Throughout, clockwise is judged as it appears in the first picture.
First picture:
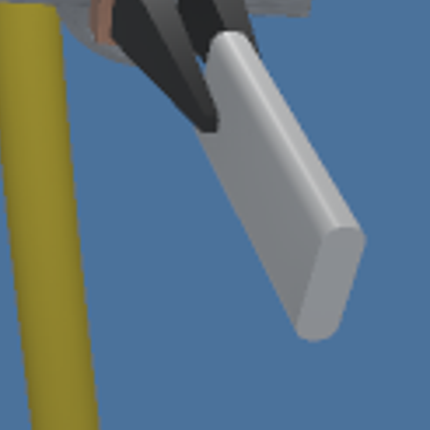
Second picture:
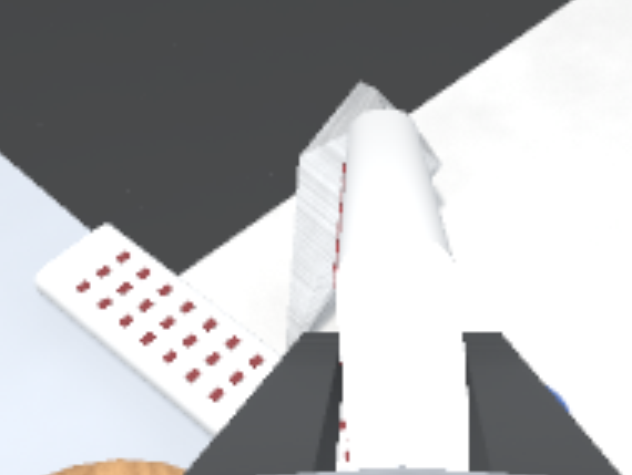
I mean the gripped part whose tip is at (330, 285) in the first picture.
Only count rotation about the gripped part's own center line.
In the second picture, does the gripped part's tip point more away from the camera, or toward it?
away
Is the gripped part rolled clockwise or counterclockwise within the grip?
clockwise
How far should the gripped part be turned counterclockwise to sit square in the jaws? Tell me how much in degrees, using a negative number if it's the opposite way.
4
